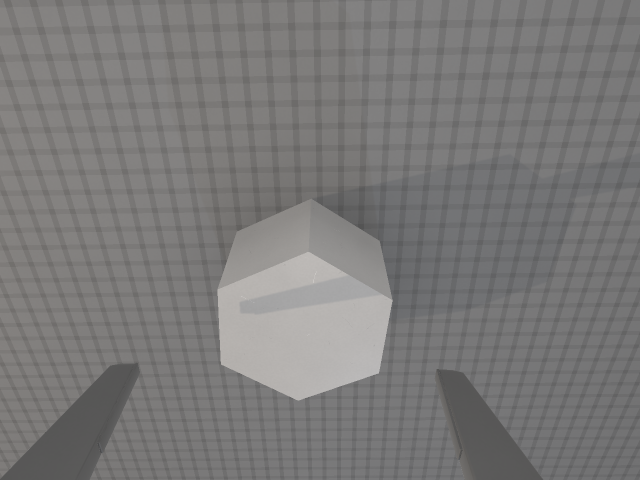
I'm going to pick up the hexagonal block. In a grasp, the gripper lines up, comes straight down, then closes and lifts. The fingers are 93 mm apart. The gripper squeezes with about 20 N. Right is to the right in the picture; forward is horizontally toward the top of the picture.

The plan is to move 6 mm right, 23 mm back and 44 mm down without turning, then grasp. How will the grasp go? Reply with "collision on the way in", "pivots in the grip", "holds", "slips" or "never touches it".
slips
